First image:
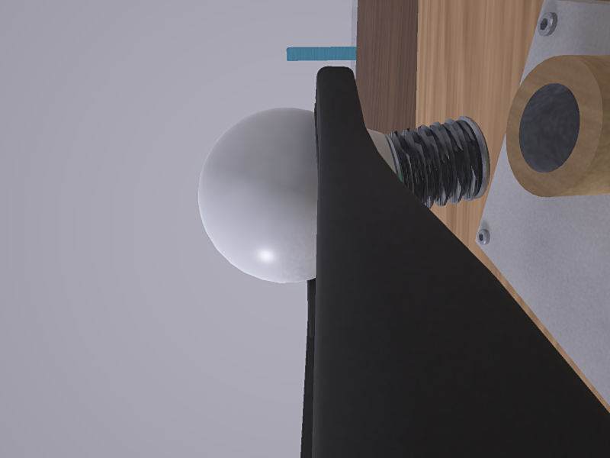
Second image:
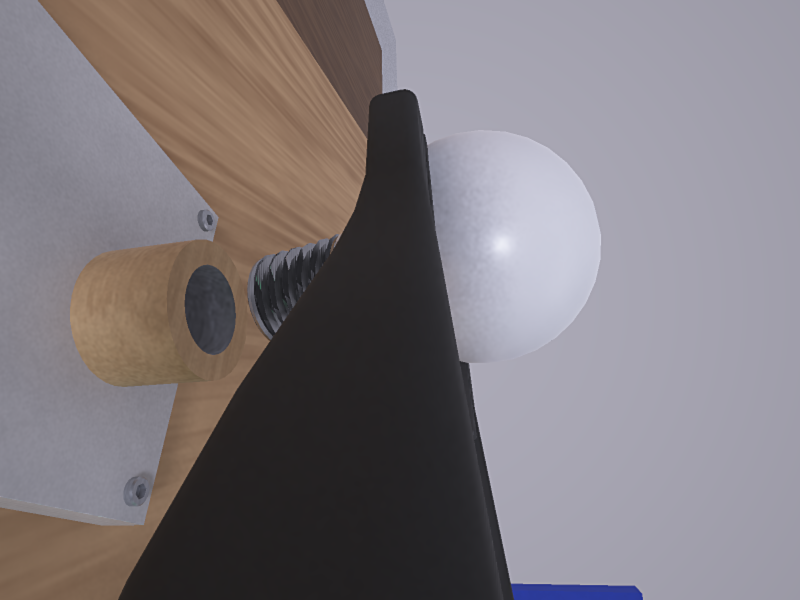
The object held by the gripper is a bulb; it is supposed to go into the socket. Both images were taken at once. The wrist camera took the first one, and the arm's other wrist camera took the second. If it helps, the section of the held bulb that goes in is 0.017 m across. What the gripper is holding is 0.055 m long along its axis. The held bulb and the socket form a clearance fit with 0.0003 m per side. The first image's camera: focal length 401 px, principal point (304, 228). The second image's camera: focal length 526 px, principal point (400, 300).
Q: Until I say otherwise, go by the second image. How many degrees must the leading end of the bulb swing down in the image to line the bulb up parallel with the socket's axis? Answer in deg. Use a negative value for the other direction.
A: -8

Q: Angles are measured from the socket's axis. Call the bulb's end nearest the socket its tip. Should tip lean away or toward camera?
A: toward

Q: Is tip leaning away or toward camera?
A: away

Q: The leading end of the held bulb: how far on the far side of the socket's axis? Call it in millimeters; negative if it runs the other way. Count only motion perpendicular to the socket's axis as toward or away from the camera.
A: -5.1

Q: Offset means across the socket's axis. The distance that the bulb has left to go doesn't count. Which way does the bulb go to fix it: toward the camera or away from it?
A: Away from the camera, 5.1 mm.
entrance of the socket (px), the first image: (546, 129)
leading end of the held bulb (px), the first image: (472, 157)
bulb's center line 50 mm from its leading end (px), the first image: (227, 208)
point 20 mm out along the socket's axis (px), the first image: (450, 132)
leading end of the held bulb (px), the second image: (275, 302)
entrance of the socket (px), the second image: (212, 309)
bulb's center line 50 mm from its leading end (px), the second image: (561, 227)
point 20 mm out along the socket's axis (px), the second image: (309, 299)
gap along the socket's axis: 15.7 mm
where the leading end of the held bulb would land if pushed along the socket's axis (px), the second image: (196, 310)
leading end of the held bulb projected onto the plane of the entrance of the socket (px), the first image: (546, 155)

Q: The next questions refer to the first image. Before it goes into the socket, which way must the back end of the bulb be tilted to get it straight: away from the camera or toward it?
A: The back end must be tilted 6° toward the camera.
